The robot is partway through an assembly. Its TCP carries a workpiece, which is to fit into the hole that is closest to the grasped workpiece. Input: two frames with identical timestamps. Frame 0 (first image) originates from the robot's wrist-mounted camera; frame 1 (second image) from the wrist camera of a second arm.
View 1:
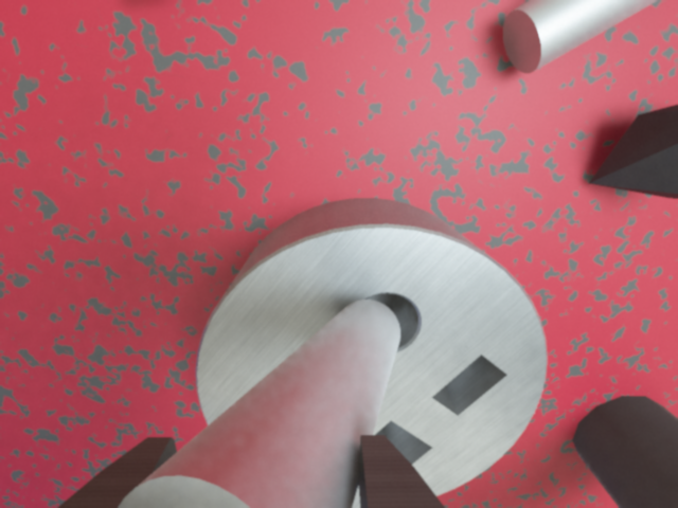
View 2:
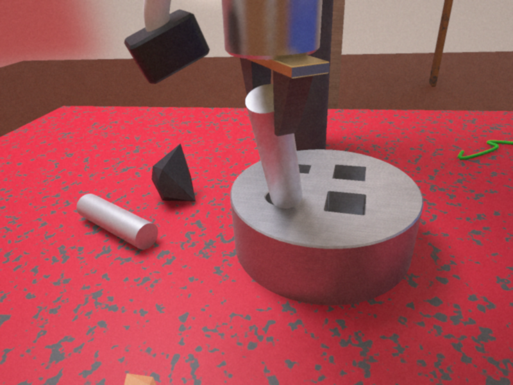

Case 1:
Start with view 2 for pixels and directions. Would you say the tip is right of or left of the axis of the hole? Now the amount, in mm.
4 mm right
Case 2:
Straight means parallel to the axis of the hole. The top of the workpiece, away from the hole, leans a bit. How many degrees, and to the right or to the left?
7° to the left
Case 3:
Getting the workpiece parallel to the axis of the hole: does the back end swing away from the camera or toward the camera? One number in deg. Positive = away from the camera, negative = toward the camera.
23
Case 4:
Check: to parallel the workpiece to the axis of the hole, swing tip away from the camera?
no
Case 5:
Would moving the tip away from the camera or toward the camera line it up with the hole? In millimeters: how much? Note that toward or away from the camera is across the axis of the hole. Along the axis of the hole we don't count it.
8 mm away
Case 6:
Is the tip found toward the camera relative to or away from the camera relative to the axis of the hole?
toward
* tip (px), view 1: [367, 331]
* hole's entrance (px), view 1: [385, 324]
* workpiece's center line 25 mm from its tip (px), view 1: [354, 351]
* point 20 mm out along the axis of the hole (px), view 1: [393, 352]
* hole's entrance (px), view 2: [282, 196]
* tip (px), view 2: [286, 195]
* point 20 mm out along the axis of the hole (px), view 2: [282, 176]
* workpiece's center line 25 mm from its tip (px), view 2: [282, 177]
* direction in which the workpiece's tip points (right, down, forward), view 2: [0.19, 0.58, 0.79]
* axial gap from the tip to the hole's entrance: 6 mm
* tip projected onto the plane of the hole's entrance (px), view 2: [286, 200]
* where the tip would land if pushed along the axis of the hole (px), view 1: [366, 324]
